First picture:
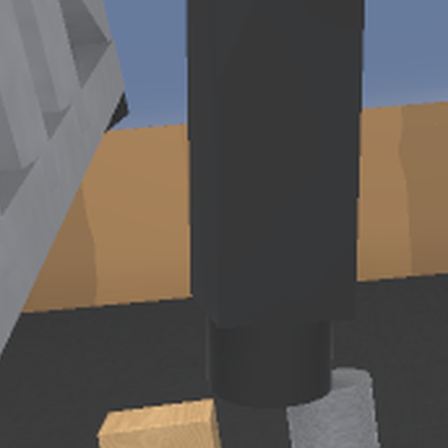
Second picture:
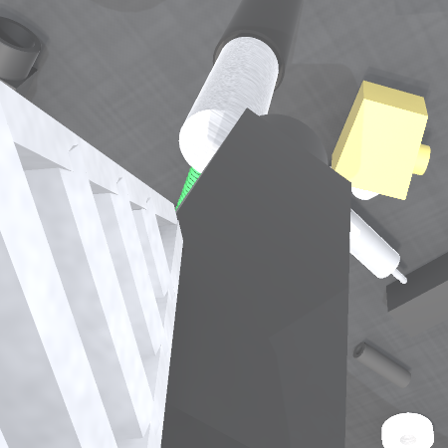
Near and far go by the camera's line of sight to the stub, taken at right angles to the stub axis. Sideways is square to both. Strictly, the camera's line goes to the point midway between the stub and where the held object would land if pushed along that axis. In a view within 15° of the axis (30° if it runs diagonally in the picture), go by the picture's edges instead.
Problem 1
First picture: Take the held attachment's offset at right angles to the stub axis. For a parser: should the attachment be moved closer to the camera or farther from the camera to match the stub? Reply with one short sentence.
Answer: It should be moved farther from the camera.
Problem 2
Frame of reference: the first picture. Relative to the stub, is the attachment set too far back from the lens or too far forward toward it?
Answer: Too far forward toward the lens, 6.9 mm.
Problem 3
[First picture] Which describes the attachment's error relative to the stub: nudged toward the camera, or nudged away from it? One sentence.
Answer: It's nudged toward the camera.
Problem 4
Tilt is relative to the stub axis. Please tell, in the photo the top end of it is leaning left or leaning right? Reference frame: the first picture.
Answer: right
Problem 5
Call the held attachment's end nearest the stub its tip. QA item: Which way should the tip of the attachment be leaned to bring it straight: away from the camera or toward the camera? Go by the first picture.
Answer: The tip should be leaned 6° toward the camera.
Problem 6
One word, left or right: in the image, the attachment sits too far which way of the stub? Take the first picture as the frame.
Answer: left
